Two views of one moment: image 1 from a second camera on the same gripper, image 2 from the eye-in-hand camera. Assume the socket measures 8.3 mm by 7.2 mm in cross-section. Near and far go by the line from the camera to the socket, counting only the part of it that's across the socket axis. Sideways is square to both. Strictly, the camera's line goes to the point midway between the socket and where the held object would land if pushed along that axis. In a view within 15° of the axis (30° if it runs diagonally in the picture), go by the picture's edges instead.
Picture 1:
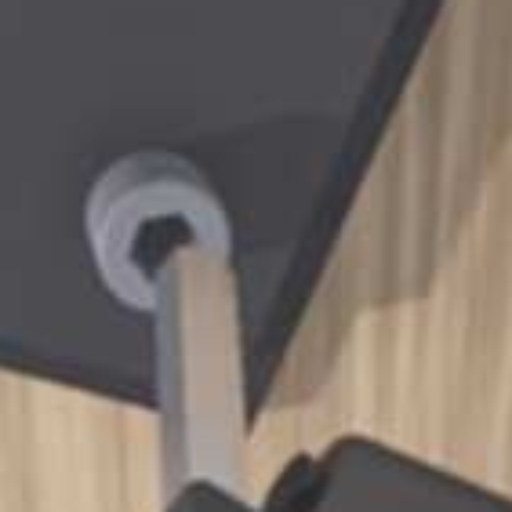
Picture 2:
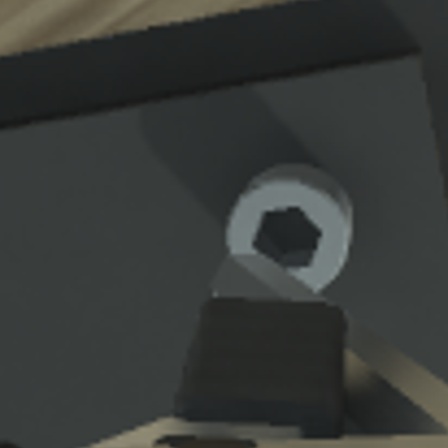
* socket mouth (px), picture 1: (165, 248)
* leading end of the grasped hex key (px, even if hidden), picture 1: (194, 272)
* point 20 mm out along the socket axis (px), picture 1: (198, 325)
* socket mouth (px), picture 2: (286, 239)
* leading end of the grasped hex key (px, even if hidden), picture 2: (243, 284)
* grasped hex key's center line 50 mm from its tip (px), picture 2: (394, 411)
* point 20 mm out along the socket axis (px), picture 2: (267, 283)
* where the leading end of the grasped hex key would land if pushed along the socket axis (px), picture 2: (260, 250)
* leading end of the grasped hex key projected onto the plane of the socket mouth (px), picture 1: (169, 217)
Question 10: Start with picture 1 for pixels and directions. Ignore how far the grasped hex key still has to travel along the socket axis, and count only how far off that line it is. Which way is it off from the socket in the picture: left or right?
Right
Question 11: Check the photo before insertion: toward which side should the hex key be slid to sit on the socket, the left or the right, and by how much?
The left, 1.7 mm
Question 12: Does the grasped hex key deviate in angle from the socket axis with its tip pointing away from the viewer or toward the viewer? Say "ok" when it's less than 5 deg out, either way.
toward
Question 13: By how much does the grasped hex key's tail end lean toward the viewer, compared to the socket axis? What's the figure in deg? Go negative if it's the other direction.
-14.7
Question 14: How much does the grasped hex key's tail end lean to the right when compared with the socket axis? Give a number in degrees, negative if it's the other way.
-13.8
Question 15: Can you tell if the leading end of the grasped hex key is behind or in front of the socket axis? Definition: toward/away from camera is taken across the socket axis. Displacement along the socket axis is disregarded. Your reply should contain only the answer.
in front
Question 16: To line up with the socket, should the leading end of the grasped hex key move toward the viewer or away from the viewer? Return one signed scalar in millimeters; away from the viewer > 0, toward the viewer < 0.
2.9
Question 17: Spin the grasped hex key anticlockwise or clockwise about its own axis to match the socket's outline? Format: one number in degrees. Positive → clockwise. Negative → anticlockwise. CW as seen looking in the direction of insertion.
-13.3
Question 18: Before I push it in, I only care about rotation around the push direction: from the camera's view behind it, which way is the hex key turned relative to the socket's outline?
Clockwise
